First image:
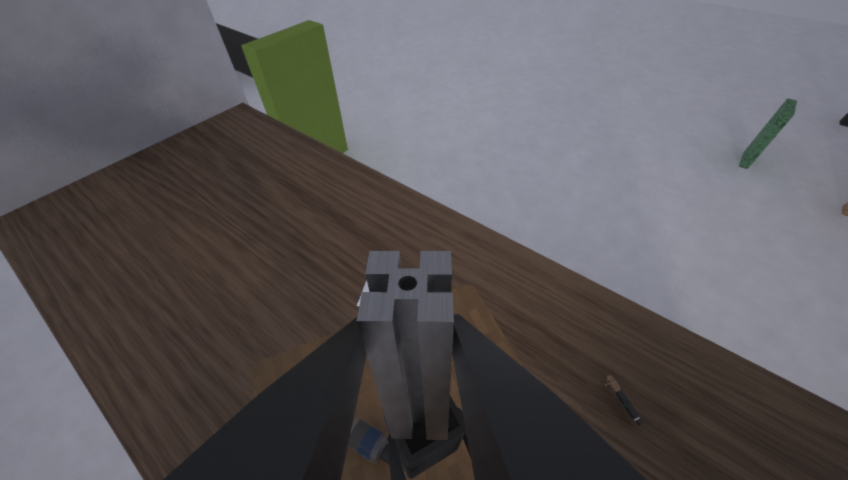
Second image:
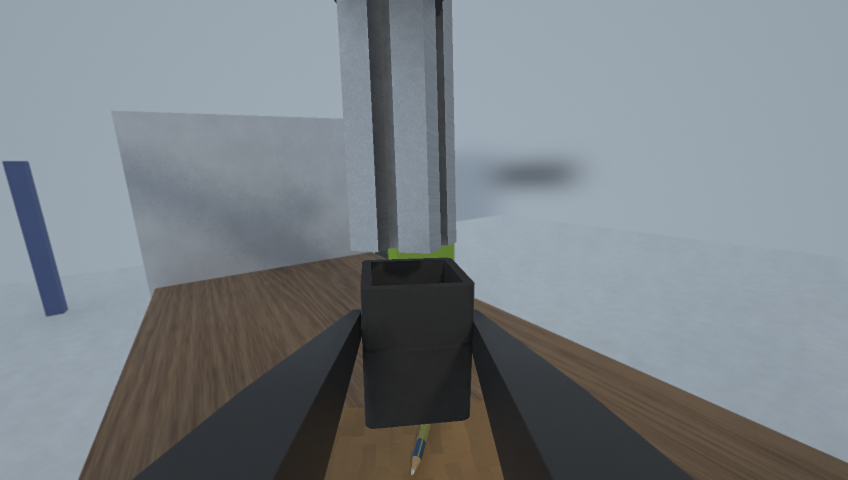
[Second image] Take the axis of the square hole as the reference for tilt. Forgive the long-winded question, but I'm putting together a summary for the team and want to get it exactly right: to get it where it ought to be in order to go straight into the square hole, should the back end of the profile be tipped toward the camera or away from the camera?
Toward
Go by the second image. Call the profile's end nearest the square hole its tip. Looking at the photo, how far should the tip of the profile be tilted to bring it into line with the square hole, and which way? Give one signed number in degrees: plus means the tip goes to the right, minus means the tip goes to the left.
-2°
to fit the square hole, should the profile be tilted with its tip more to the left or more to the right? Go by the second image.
left
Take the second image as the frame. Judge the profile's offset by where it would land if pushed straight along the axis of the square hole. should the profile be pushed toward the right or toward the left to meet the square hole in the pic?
toward the right
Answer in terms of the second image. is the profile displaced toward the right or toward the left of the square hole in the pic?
toward the left
